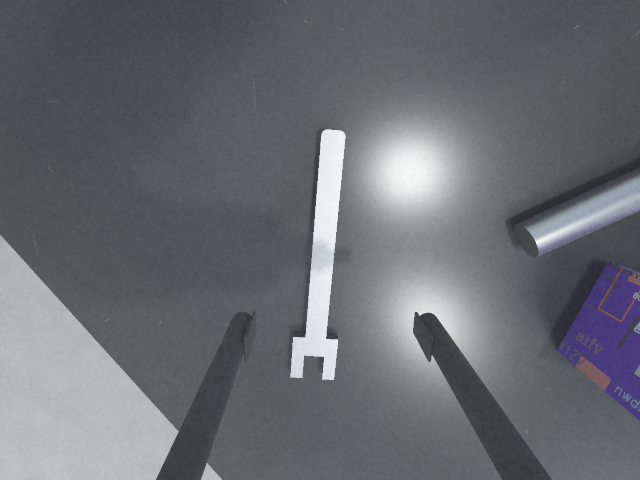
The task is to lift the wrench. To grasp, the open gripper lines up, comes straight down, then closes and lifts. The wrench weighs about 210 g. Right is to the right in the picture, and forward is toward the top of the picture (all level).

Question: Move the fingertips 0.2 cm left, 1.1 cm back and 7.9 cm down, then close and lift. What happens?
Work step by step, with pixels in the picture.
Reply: Open fingertips: [272, 277] and [376, 278]
Their height above the table: 1.3 cm
Way in: clear.
Between the pads: nothing. They close 0.4 cm short of it.
Answer: The fingers miss it, and close on air.
